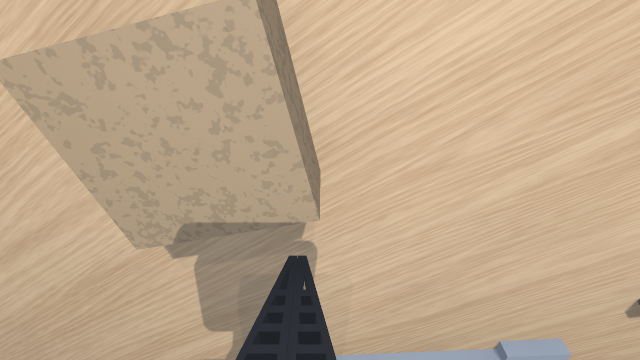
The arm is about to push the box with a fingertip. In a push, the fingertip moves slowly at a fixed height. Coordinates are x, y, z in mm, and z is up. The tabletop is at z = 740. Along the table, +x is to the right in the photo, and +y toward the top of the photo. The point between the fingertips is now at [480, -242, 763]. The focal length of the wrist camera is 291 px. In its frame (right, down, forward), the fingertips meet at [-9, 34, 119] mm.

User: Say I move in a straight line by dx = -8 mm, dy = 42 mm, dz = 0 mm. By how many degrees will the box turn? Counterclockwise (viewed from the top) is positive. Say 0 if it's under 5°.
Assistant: 15

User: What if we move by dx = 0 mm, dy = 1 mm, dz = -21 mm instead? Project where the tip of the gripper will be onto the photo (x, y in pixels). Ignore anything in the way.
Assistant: [301, 224]

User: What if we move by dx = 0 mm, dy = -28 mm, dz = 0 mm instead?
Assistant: [300, 302]

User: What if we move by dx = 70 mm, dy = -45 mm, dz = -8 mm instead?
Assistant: [437, 309]

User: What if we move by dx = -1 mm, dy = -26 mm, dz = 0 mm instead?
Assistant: [299, 300]

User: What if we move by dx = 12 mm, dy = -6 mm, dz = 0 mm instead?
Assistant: [327, 272]
